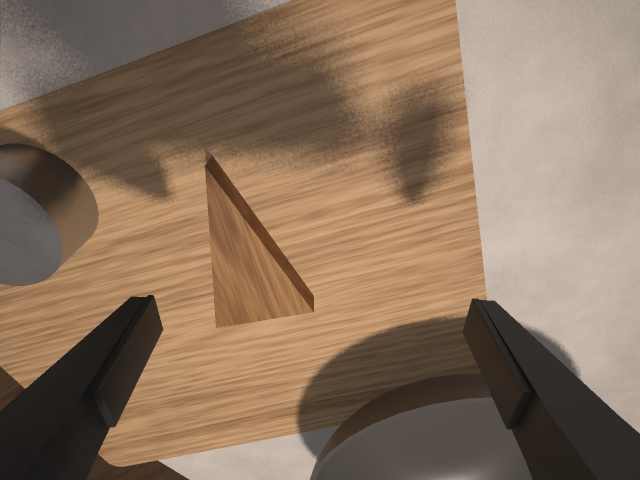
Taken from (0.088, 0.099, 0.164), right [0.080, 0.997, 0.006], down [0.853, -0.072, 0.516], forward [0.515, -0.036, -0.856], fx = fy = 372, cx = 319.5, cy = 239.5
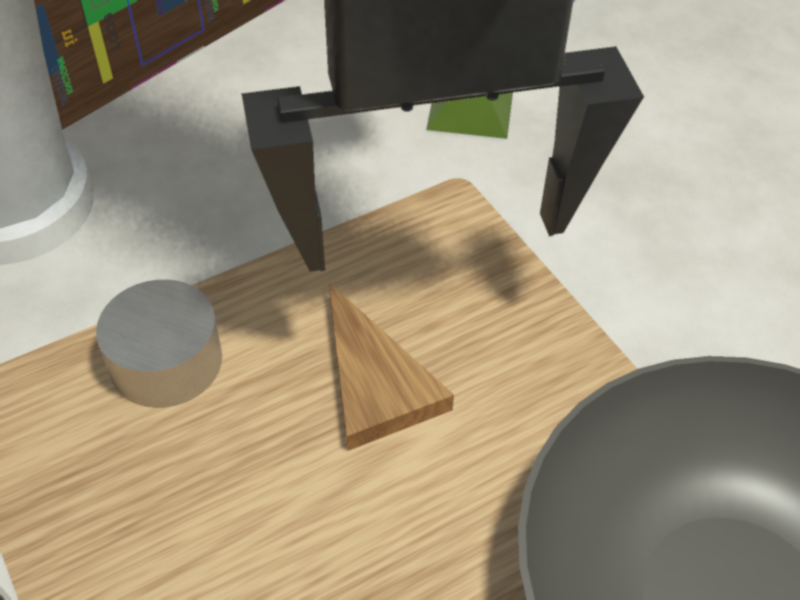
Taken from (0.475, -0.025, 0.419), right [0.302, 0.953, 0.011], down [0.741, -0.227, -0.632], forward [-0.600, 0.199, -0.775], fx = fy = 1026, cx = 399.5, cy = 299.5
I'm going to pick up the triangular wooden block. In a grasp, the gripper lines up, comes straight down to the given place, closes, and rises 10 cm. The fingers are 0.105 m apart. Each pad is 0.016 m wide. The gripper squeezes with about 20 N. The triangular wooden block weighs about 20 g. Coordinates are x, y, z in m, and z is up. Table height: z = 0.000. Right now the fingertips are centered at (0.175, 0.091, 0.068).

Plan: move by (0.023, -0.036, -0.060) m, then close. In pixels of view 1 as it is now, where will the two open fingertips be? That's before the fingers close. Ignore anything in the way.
(147, 270) and (351, 272)

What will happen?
It's held firmly, and lifts cleanly.
